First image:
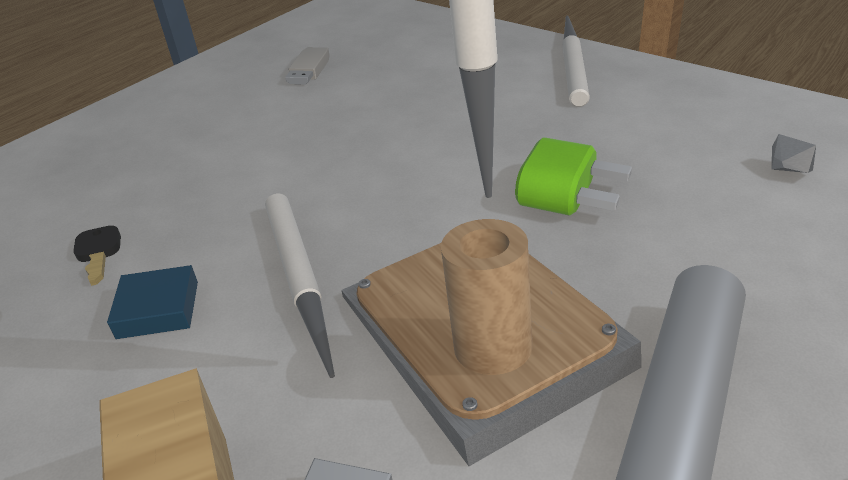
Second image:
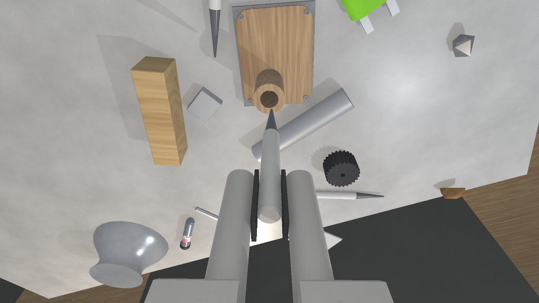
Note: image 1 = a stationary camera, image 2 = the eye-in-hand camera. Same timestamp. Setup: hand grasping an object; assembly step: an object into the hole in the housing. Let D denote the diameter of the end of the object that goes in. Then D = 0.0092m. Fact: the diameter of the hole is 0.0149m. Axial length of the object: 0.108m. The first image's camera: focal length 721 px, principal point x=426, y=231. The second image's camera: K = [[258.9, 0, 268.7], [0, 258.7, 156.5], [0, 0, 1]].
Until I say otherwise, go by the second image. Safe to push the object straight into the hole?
Yes. It's lined up and straight, so slide it straight in.
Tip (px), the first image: x=488, y=196
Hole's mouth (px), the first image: x=484, y=243
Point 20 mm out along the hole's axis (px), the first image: x=478, y=185
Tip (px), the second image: x=271, y=109
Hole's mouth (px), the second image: x=269, y=99
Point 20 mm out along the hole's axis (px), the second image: x=269, y=109
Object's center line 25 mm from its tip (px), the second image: x=271, y=124
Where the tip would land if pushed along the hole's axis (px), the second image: x=271, y=101
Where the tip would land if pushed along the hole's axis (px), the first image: x=492, y=243
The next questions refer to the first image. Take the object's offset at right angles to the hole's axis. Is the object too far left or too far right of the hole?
right
